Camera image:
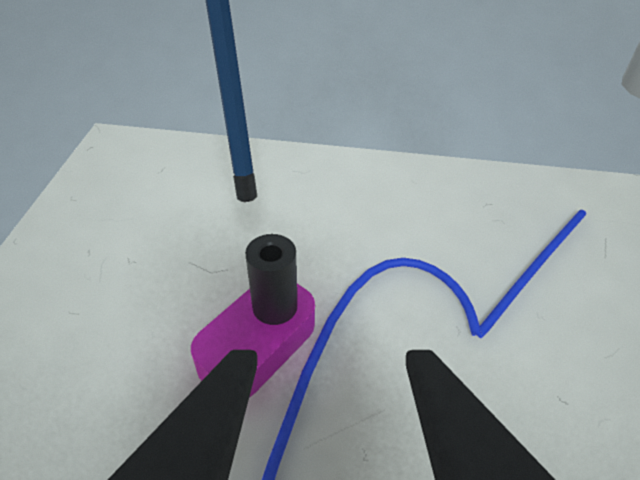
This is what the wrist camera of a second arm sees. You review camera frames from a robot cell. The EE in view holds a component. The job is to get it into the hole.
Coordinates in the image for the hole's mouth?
(270, 251)
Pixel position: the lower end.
(247, 199)
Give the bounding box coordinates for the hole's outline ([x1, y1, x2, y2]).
[259, 243, 282, 260]
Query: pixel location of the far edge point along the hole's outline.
(269, 243)
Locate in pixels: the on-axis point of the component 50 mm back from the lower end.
(228, 71)
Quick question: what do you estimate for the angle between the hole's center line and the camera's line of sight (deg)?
43°
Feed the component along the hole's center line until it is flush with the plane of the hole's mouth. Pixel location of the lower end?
(251, 232)
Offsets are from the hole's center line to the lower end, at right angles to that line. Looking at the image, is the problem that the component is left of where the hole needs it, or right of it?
It's left of it.
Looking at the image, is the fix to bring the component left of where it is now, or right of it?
The fix is to bring it right.
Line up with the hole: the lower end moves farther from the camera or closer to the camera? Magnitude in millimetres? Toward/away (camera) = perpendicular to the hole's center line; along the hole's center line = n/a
closer, 12.7 mm
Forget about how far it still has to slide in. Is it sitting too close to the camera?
No
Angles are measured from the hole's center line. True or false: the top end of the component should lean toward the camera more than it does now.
True
